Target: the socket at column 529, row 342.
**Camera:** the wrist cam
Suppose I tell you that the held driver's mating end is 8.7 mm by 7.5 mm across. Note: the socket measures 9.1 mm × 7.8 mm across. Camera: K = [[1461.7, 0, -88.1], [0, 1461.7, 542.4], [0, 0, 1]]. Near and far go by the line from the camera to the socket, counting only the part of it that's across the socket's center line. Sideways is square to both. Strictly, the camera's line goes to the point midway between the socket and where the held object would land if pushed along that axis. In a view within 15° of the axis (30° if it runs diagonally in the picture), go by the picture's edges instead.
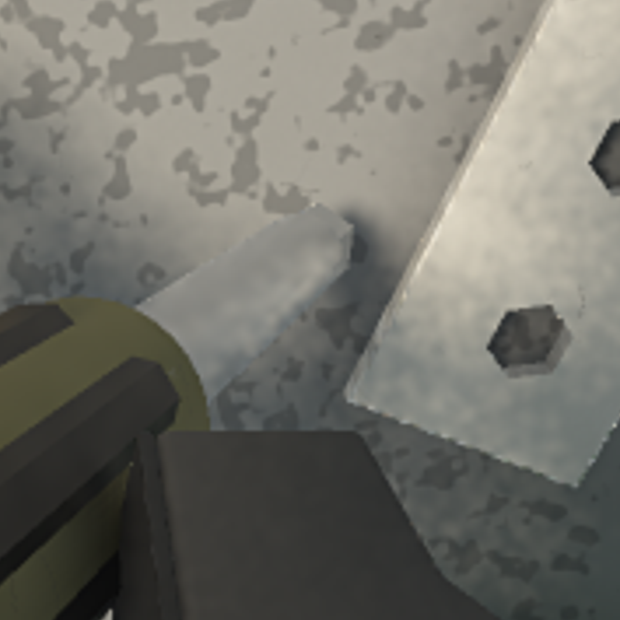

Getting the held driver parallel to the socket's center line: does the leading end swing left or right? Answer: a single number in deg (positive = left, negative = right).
+10
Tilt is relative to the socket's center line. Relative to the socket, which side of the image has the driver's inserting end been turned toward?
Right
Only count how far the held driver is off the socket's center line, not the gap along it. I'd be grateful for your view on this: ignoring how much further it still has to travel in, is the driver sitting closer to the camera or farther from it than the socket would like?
closer
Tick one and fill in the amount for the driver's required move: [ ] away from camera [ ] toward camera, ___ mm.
Away from camera, 22.9 mm
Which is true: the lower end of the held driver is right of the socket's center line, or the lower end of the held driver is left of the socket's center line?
Left
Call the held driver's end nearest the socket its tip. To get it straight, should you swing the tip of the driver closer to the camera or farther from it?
closer
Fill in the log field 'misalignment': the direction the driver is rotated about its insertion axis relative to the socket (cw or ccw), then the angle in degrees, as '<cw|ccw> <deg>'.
ccw 18
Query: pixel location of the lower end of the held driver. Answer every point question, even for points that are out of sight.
(315, 243)
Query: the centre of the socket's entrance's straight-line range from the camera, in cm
17.5 cm
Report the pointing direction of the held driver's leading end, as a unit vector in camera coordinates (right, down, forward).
[0.41, -0.31, 0.86]
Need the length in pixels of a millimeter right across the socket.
10.0
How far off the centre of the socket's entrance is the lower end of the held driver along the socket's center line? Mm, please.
4.2 mm
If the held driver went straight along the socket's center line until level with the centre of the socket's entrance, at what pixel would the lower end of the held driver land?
(312, 234)
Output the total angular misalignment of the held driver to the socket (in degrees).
16°
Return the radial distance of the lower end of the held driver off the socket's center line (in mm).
26.8 mm
